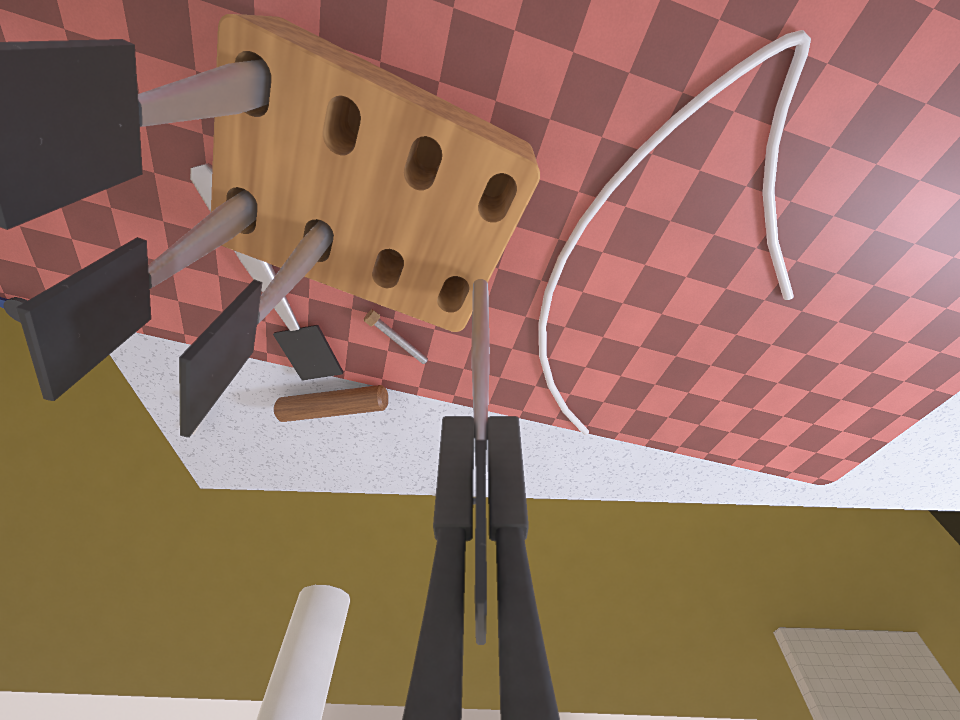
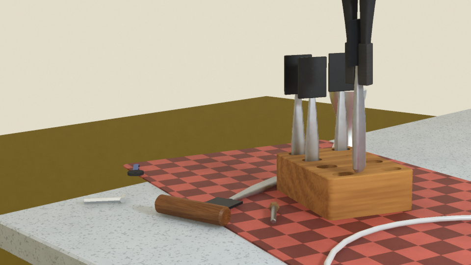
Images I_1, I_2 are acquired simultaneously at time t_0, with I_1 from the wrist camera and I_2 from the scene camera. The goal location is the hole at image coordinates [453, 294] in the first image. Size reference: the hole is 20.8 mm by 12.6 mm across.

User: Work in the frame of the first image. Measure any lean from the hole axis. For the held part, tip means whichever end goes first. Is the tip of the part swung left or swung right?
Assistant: It's swung left.

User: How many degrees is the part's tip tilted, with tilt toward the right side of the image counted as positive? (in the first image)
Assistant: -2°

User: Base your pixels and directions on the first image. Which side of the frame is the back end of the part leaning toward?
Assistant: Right

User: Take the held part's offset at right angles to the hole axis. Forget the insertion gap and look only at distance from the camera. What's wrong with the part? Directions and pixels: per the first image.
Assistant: Too close to the camera.

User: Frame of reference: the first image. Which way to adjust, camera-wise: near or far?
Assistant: Far.

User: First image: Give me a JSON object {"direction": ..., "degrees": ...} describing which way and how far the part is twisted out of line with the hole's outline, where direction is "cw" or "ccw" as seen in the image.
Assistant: {"direction": "ccw", "degrees": 24}

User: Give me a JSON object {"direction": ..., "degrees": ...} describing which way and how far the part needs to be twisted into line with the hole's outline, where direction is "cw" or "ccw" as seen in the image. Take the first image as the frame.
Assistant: {"direction": "cw", "degrees": 24}

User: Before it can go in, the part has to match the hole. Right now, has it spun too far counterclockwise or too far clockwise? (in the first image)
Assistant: counterclockwise

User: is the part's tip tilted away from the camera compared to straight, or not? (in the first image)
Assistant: no

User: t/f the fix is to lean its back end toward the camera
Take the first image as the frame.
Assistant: true

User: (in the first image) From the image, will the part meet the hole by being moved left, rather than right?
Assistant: Yes

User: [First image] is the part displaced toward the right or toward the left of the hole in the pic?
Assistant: toward the right
